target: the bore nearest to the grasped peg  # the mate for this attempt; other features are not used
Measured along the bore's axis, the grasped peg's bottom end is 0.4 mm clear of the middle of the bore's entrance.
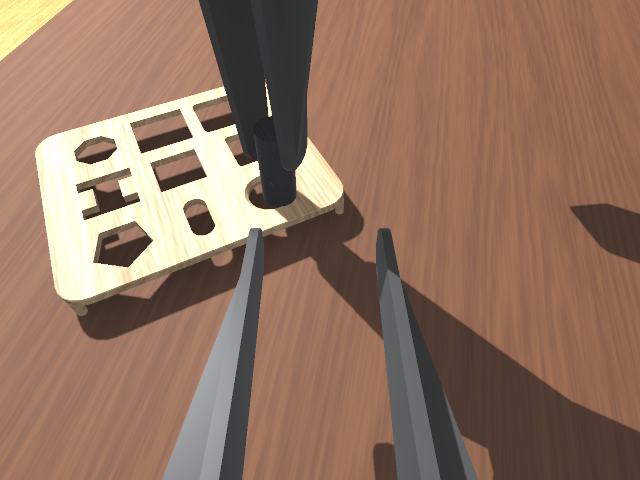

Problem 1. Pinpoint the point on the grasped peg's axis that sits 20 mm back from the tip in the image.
(277, 168)

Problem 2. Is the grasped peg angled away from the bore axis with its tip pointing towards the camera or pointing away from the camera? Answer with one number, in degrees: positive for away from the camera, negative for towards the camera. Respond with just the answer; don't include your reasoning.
1

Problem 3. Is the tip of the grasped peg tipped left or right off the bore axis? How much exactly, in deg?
1 degree left

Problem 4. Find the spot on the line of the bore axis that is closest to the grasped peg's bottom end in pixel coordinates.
(268, 190)

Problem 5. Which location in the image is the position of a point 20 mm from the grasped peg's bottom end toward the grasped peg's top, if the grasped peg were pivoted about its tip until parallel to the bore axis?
(276, 168)

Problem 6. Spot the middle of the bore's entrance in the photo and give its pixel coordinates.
(269, 191)

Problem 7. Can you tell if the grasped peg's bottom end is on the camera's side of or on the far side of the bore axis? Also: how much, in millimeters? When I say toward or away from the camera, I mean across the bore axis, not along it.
3.7 mm to the camera's side

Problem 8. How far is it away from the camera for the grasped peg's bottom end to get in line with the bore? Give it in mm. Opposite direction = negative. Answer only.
3.7

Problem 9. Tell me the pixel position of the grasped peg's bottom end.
(279, 194)

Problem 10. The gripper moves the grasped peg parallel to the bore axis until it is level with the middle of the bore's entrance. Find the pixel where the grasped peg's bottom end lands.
(279, 194)

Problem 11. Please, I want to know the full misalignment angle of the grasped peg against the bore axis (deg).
1
